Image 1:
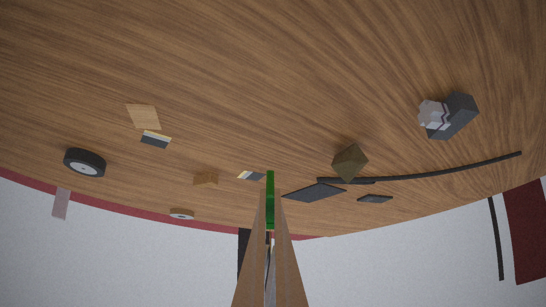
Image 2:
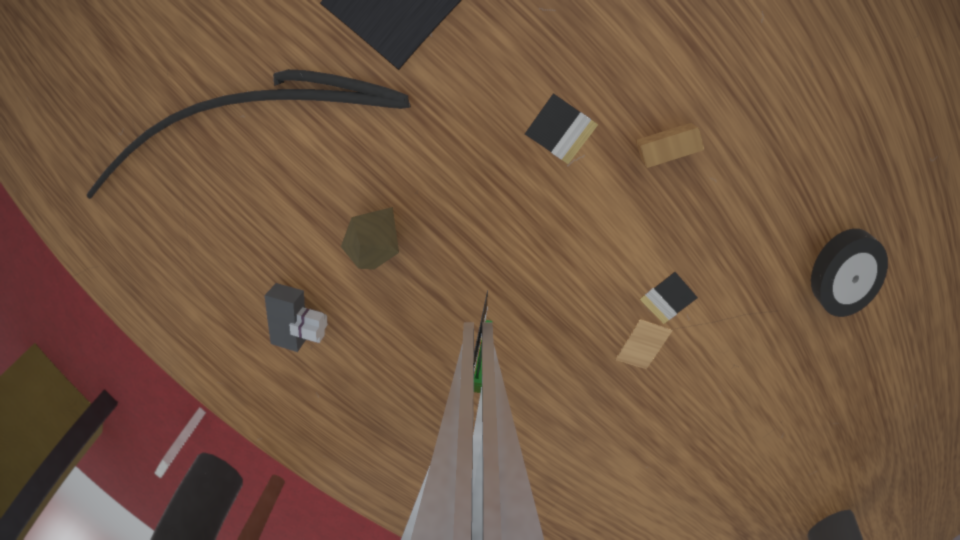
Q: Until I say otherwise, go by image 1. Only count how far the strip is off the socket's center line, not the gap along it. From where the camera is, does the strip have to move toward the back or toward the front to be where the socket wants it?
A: back

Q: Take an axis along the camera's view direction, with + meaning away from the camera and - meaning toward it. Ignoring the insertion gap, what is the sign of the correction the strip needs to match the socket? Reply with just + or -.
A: +
